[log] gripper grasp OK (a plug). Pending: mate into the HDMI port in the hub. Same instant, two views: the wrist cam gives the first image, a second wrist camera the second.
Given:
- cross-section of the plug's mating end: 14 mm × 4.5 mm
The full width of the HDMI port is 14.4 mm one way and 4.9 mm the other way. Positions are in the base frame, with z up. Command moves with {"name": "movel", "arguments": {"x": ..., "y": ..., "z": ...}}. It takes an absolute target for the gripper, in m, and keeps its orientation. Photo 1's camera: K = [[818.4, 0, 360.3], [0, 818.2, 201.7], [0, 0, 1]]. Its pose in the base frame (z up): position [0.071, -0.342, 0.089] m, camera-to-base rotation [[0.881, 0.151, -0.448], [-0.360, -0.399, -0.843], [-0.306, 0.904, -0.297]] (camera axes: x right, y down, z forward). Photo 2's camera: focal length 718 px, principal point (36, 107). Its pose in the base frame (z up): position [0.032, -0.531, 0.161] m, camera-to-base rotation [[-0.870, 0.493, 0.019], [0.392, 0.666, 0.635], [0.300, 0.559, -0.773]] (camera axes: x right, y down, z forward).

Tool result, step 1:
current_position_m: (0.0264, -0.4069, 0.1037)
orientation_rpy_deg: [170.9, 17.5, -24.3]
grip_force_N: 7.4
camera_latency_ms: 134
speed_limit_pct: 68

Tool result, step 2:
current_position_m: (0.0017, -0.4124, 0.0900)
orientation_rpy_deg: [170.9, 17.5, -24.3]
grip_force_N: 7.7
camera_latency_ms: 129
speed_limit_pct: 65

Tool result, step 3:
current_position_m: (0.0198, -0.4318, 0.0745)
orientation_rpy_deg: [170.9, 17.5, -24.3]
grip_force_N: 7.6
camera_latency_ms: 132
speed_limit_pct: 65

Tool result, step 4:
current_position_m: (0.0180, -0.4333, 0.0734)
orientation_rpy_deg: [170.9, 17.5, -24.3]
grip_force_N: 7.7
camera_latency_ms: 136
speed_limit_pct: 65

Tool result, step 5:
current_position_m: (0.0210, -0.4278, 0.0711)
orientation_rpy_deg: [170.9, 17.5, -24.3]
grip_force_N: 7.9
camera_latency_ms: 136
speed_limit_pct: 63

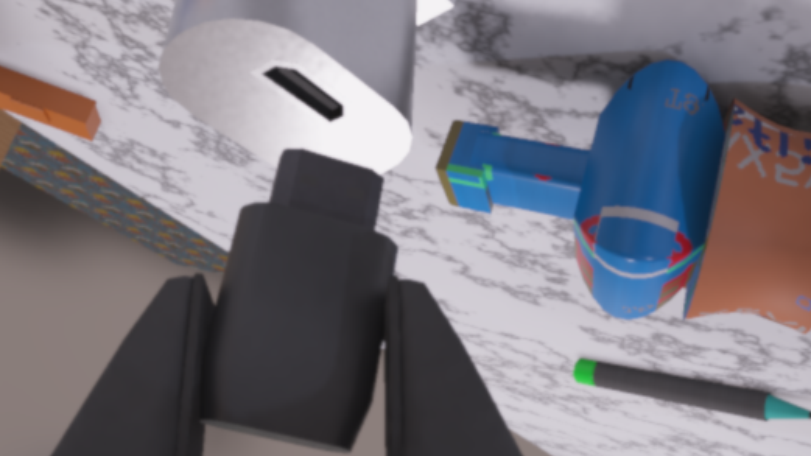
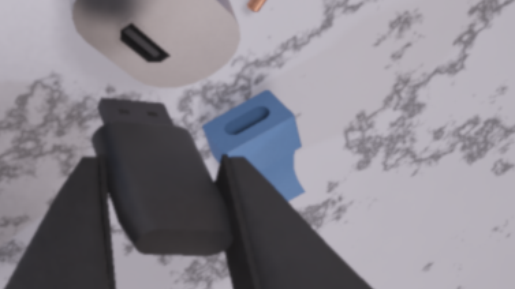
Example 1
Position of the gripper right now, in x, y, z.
(0.0210, -0.4278, 0.0711)
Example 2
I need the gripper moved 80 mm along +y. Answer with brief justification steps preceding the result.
Now at (0.0210, -0.4278, 0.0711)
Move by (0.0000, 0.0800, 0.0000)
x: 0.0210 + 0.0000 = 0.0210
y: -0.4278 + 0.0800 = -0.3478
z: 0.0711 + 0.0000 = 0.0711
So: {"name": "movel", "arguments": {"x": 0.0210, "y": -0.3478, "z": 0.0711}}
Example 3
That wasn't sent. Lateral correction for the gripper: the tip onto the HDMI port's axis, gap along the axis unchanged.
{"name": "movel", "arguments": {"x": 0.0154, "y": -0.4293, "z": 0.0730}}
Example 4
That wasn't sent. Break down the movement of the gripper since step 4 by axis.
(0.0030, 0.0055, -0.0023)
